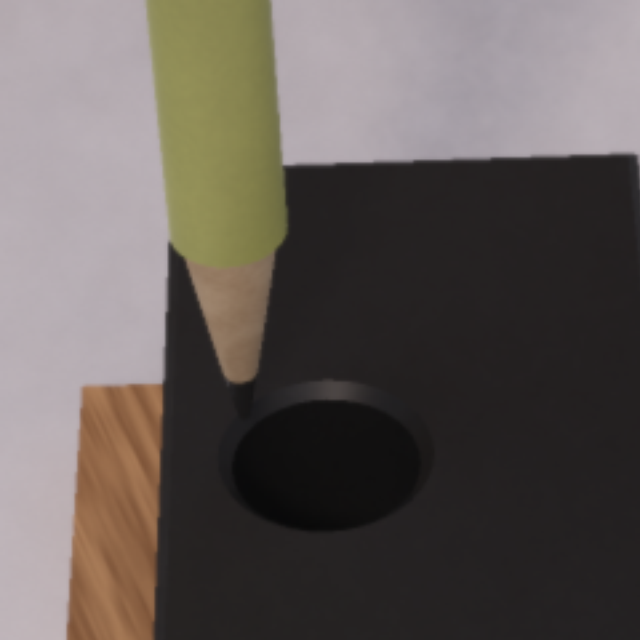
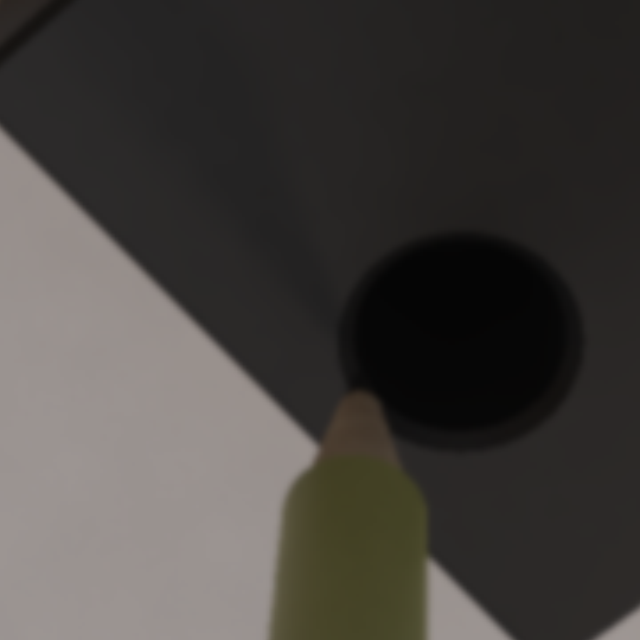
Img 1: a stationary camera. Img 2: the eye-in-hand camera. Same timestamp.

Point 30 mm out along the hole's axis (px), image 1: [312, 191]
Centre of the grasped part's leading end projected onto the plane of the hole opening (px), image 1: [245, 429]
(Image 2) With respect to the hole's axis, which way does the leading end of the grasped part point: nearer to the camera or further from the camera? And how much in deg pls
Further, 0.5 deg
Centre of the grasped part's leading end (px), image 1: [244, 416]
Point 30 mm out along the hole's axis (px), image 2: [479, 551]
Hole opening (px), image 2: [460, 343]
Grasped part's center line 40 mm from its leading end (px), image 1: [212, 47]
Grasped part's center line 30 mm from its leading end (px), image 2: [350, 588]
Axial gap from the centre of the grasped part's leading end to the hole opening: 1.6 mm
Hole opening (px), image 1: [325, 454]
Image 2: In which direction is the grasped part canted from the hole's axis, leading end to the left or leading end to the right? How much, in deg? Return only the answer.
Right, 1.3 deg
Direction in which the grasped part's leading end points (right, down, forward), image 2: [0.05, -0.36, 0.93]
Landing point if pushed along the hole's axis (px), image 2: [361, 367]
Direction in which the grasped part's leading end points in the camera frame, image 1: [0.07, 0.71, 0.70]
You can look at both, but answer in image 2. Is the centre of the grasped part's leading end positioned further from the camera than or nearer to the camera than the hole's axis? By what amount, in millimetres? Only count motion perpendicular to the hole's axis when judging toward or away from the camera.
Further, 1.7 mm
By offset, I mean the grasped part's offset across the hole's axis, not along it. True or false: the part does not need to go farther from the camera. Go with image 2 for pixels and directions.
True
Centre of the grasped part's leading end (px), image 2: [361, 377]
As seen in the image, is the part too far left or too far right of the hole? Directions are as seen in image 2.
Too far left
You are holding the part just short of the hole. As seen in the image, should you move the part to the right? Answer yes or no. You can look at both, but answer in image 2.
Yes
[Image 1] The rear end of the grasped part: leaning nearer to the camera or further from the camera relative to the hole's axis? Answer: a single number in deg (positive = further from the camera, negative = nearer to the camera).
1.2
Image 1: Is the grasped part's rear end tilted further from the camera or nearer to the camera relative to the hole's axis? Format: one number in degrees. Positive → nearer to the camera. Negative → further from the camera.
-1.2
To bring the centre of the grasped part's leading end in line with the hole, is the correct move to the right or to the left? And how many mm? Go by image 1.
Right, 6.9 mm
